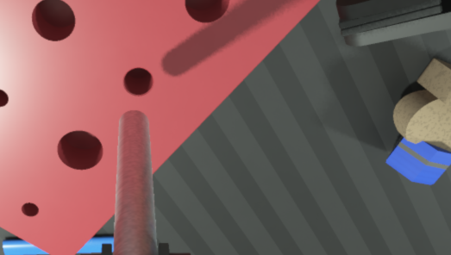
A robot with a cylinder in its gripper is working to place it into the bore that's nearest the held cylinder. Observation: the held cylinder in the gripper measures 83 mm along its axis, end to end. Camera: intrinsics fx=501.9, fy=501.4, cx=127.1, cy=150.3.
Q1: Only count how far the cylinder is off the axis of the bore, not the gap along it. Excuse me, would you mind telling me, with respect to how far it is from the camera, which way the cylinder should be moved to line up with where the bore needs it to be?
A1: Nearer the camera
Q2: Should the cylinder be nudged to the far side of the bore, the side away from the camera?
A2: No
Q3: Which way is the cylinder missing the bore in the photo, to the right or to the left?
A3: It's missing it to the left.
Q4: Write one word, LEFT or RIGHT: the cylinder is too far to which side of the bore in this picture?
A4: LEFT
